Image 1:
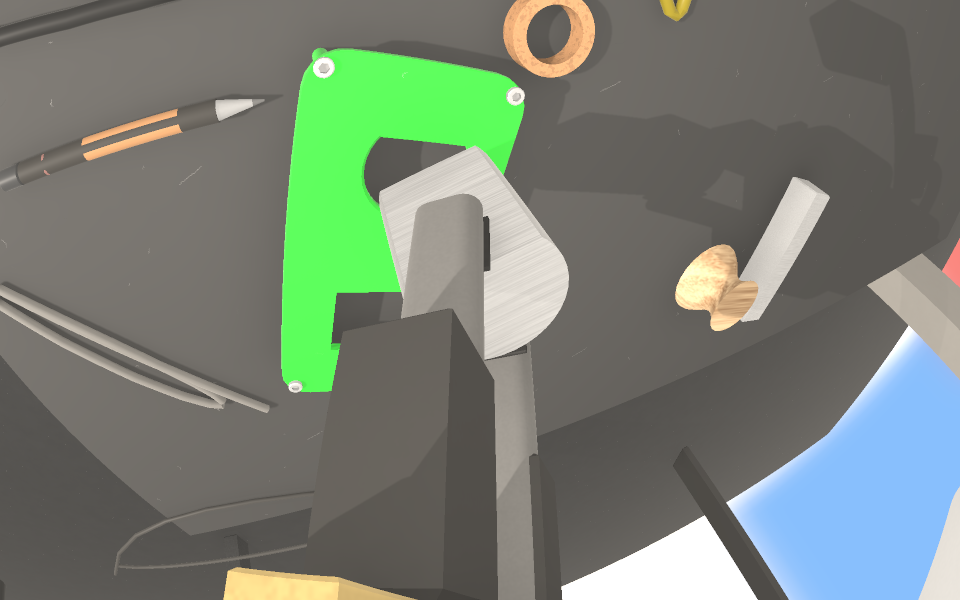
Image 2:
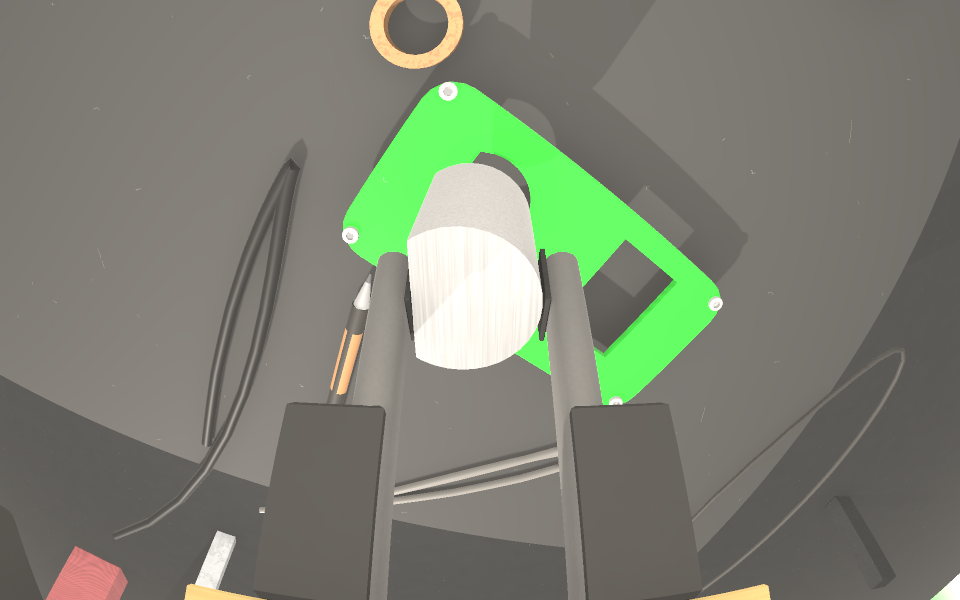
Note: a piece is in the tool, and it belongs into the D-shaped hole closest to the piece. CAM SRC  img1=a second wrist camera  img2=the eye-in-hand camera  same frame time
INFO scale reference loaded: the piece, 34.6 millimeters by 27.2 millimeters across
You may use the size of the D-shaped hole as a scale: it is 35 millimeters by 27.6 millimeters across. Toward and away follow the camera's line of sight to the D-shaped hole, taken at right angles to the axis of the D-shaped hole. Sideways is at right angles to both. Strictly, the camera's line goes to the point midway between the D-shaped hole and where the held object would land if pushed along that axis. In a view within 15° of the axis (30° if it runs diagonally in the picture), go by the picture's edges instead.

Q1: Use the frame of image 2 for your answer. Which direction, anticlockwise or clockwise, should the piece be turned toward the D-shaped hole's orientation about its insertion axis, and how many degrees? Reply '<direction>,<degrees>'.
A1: clockwise,36

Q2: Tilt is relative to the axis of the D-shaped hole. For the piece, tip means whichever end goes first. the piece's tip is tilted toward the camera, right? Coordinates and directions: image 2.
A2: yes

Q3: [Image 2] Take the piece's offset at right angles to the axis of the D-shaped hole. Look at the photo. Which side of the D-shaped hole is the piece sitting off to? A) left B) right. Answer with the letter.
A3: A

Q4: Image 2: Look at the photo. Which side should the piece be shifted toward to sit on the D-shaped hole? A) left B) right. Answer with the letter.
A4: B

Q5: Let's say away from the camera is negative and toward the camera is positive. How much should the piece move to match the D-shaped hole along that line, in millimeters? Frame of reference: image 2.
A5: -1.7 mm

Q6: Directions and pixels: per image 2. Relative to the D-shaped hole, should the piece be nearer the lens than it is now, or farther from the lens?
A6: Farther

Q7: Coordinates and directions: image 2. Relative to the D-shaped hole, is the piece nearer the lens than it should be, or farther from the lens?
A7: Nearer

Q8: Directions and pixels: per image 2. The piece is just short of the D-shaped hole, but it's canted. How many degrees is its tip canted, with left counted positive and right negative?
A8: -2°

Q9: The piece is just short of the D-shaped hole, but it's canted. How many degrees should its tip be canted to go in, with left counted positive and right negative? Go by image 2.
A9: +2°

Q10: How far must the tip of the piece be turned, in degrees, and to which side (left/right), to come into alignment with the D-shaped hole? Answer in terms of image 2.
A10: 2 degrees, left
